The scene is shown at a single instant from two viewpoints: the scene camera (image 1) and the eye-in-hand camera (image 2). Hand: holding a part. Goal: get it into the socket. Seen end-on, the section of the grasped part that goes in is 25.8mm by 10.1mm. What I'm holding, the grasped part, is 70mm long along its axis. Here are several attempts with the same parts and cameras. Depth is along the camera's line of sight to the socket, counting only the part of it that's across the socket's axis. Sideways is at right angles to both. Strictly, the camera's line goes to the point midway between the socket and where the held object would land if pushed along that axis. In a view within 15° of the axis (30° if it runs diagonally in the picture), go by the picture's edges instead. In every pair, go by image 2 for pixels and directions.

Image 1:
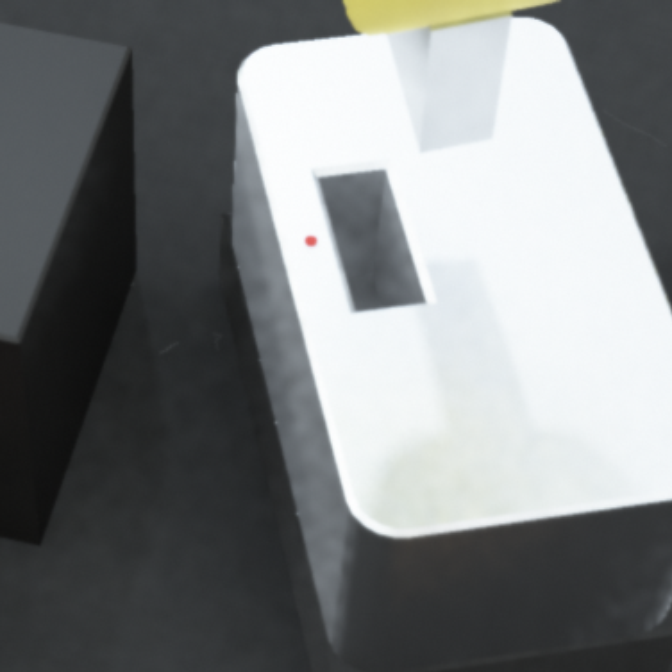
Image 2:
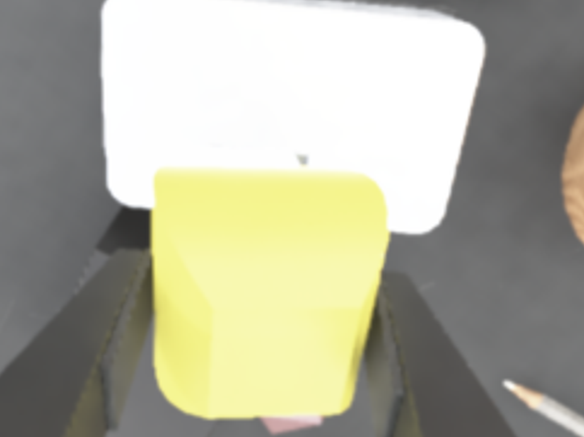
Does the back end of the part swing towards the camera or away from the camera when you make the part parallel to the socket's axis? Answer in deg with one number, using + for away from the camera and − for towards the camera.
-4
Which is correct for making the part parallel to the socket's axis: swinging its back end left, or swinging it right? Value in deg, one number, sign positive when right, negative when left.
-11
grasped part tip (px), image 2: (232, 168)
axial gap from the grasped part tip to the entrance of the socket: 26 mm

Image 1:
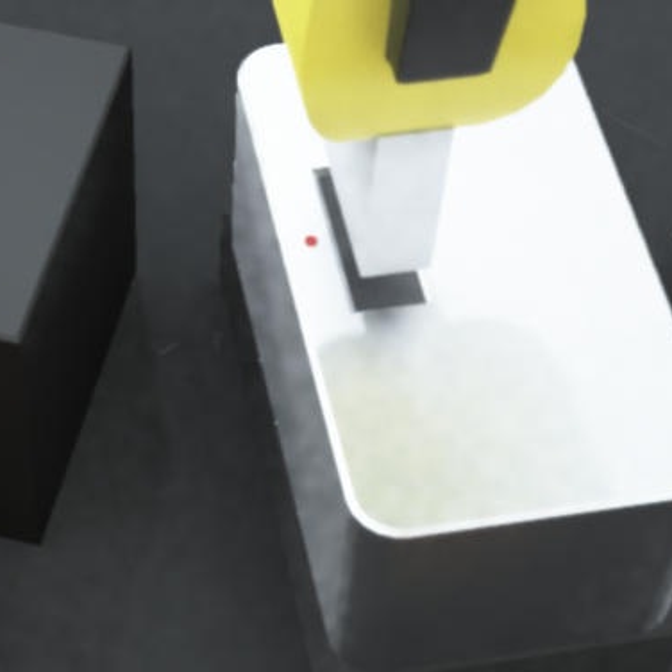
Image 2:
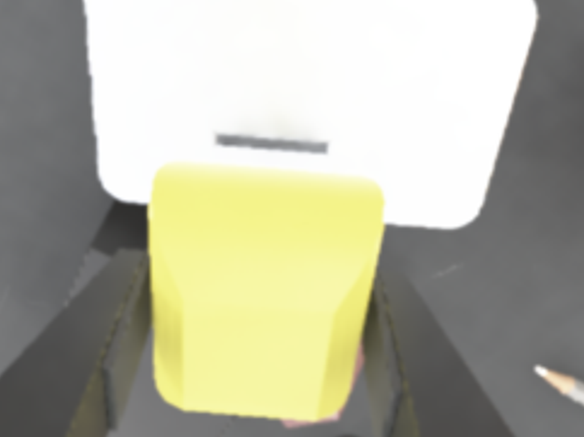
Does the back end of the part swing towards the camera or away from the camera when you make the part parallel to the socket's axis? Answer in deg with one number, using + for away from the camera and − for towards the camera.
0
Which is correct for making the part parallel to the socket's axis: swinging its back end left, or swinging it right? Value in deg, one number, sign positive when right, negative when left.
0
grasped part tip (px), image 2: (269, 171)
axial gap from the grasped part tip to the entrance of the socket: 6 mm

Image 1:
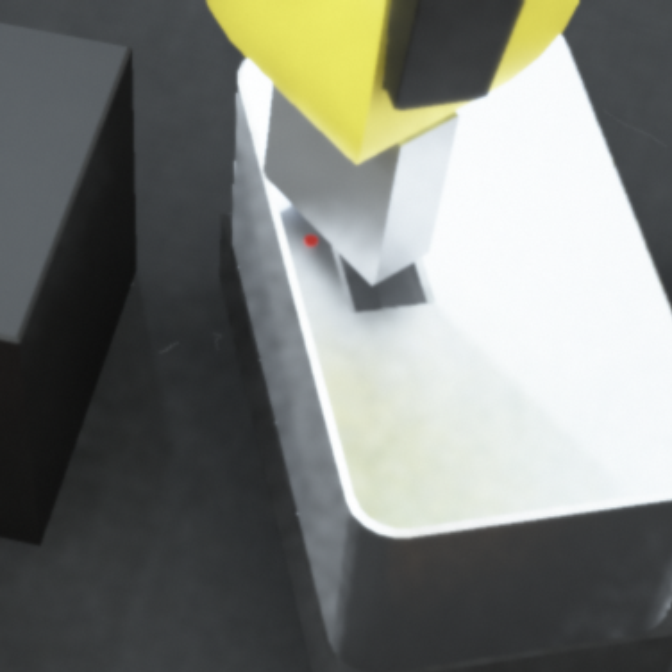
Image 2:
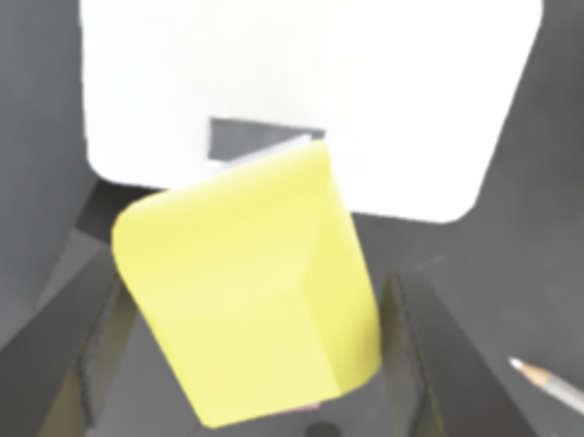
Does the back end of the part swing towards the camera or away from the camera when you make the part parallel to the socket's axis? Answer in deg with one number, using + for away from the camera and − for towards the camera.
2
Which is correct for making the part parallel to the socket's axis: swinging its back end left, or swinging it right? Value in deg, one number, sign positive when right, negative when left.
0
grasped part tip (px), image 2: (261, 172)
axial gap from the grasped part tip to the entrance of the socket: 4 mm

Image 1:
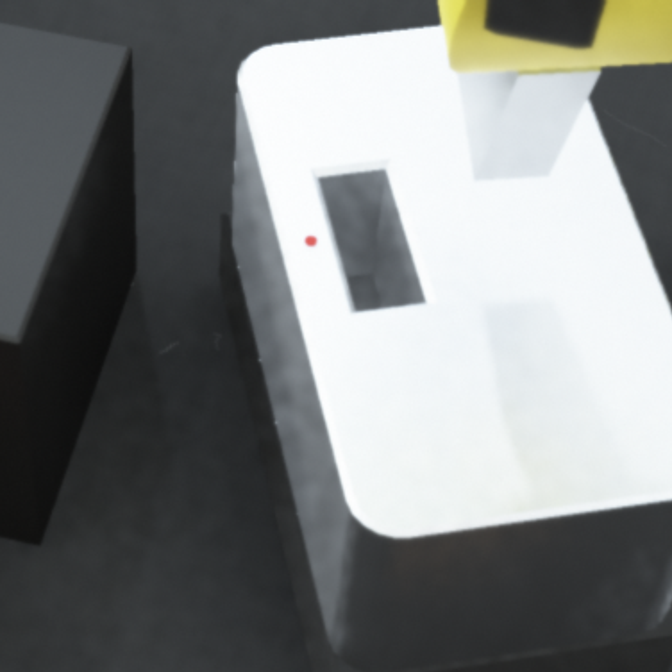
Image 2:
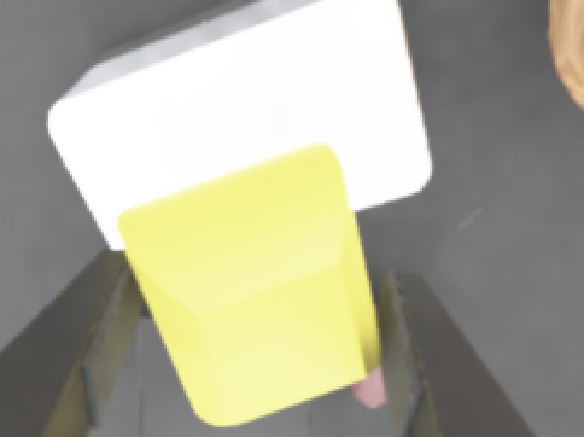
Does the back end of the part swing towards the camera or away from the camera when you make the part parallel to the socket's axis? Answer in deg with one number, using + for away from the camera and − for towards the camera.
9
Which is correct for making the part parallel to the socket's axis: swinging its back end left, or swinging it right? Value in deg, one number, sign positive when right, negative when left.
-13
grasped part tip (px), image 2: (213, 191)
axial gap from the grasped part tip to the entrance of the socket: 26 mm

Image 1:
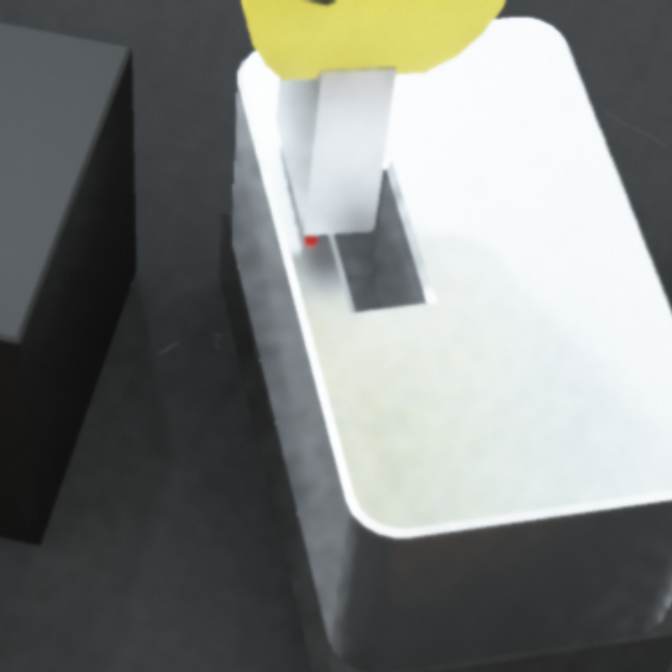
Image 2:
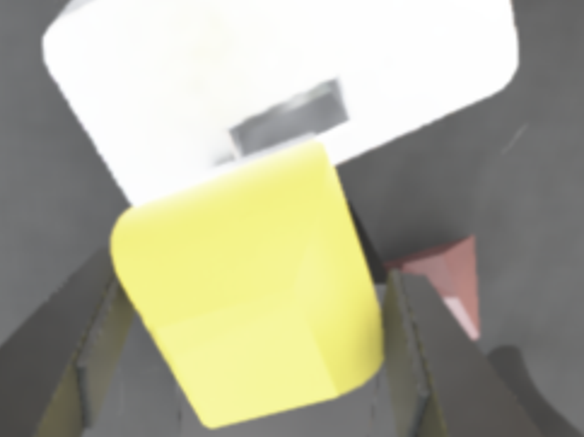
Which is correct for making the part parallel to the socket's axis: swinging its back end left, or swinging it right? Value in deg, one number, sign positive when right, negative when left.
8
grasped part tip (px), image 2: (267, 171)
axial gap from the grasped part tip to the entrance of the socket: 4 mm
